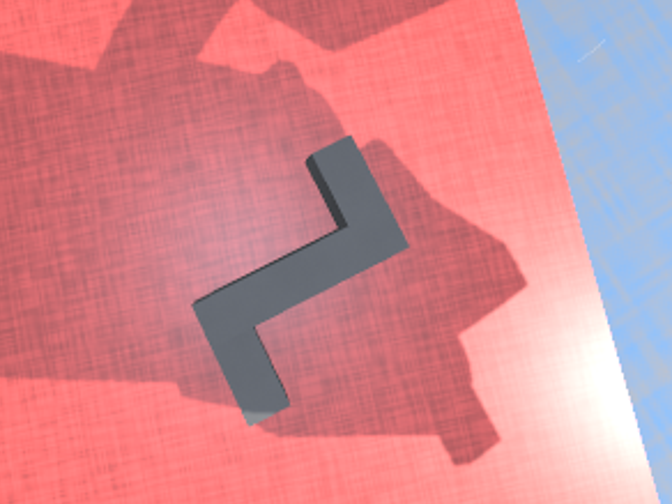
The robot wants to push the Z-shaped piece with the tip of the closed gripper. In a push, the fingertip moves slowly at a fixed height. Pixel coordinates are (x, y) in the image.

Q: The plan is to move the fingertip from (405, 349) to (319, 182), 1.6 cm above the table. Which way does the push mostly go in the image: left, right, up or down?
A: up

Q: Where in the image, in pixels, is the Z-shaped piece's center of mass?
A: (298, 274)

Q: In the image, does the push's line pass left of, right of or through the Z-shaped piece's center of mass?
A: Right of it

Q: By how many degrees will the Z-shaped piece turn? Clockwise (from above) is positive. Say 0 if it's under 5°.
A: -48
